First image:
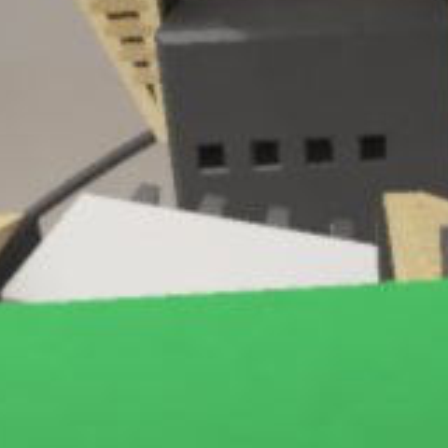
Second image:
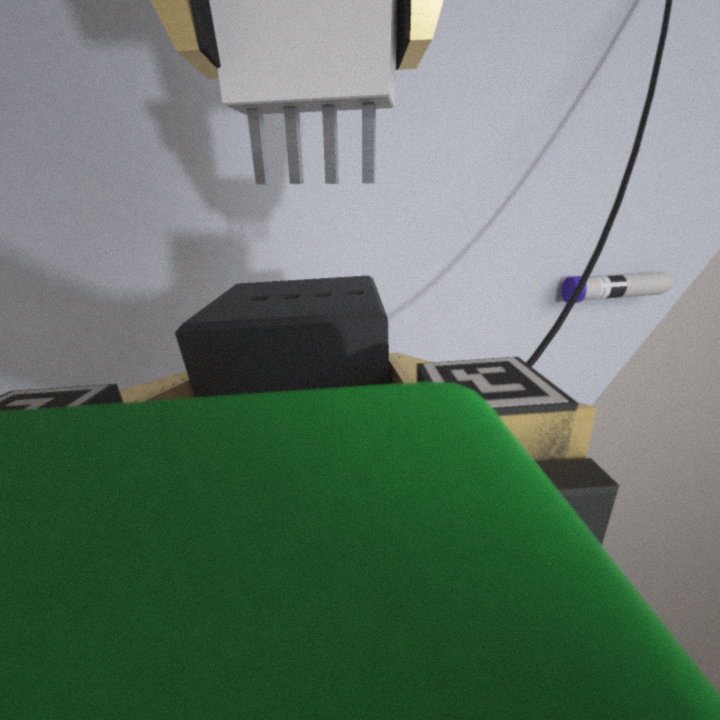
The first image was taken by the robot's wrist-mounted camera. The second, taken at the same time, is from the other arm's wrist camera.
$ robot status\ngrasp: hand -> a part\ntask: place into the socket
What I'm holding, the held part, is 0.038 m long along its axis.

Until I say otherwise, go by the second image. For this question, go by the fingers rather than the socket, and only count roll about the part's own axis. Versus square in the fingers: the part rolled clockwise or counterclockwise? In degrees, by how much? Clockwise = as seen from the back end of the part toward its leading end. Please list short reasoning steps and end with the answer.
Across its leading end, its midline runs from (258, 184) to (374, 183)
Square in the fingers, that would run from (253, 183) to (374, 183)
So it's rolled about 13° clockwise
Answer: clockwise, 13°
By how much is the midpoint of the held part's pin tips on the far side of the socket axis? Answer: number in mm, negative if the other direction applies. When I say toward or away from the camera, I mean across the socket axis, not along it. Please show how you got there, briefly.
The second image: leading end at (314, 183), socket at (306, 295)
The first image: leading end at (246, 210), socket at (293, 153)
Let g be the gap along the axis, d the offset away from the second image's camera, and s the offset to the right in the second image
s ≈ 4.7 mm
In the second image it looks 23.6 mm out along the axis: 0.97 g + 0.23 d - 0.01 s = 23.6
In the first image it looks 7.7 mm out along the axis: 0.32 g + 0.91 d + 0.27 s = 7.7
Solving: g = 24.8 mm, d = -1.6 mm
Answer: -1.6
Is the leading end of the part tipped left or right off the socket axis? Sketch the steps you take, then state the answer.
Leading end at (314, 183)
20 mm back along its center line: (308, 67)
If it were straight, that would be at (302, 67)
The difference has a component of 5.3 px right
At about 5.21 px/mm, that's 5.3 / 5.21 = 1.0 mm
Its back end leans asin(1.0 / 20) = 3° that way, so its leading end points left
Answer: left
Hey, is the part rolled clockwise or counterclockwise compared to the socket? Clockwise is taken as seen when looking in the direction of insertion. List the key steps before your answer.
Across its leading end, its midline runs from (258, 184) to (374, 183)
Matched to the socket, that would run from (253, 183) to (374, 183)
So it's rolled about 13° clockwise
Answer: clockwise
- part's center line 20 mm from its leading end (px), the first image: (221, 281)
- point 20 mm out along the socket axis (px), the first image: (287, 202)
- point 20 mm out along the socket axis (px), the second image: (295, 208)
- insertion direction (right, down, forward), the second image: [0.05, 0.90, 0.42]
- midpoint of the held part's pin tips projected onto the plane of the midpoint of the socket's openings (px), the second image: (325, 295)
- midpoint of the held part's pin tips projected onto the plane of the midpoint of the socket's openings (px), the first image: (260, 149)
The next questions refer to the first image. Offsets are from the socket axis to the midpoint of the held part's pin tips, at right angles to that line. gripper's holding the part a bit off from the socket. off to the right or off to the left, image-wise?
to the left
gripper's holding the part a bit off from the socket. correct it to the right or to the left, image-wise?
to the right
